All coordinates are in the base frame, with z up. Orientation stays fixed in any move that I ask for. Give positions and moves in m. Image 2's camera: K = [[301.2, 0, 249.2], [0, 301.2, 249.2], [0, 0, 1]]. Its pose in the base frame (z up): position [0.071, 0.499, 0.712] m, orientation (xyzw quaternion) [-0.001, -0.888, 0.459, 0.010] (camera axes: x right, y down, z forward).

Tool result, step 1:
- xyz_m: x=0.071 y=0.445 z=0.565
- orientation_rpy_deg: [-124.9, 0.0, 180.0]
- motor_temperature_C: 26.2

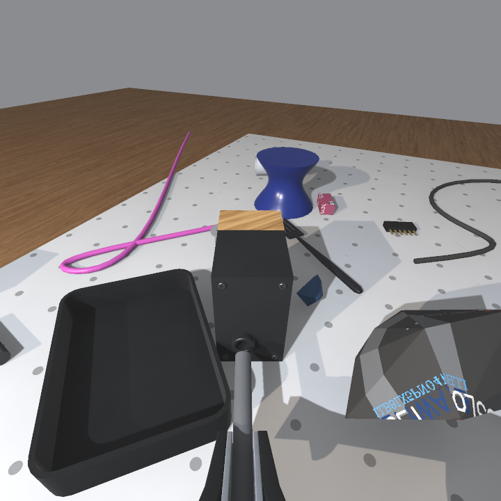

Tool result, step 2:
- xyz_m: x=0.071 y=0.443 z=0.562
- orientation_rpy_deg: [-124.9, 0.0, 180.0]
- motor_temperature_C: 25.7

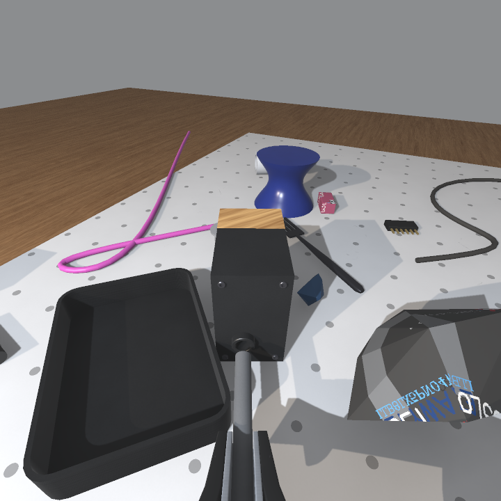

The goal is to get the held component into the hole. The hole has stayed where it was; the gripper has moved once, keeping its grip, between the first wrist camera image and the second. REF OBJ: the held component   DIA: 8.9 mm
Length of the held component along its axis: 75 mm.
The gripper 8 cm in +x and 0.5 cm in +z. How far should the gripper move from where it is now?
x=0.080 y=0.000 z=0.005
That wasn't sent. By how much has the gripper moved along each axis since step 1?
x=0.000 y=-0.002 z=-0.003
